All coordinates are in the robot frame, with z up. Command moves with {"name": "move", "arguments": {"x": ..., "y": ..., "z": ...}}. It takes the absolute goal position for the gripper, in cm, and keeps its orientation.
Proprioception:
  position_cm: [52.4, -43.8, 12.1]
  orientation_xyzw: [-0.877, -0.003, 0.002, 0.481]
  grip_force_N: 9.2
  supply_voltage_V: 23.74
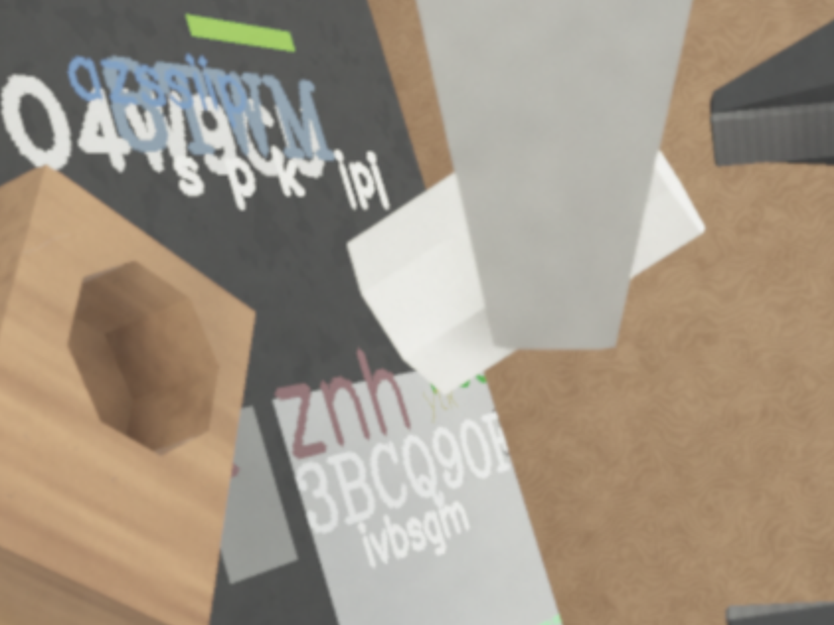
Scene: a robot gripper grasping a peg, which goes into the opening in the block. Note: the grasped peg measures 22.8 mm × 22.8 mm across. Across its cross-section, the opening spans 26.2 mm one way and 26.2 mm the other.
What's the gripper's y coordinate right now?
-43.8

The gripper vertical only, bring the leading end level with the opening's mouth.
{"name": "move", "arguments": {"x": 52.4, "y": -43.8, "z": 8.4}}

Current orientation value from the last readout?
[-0.877, -0.003, 0.002, 0.481]
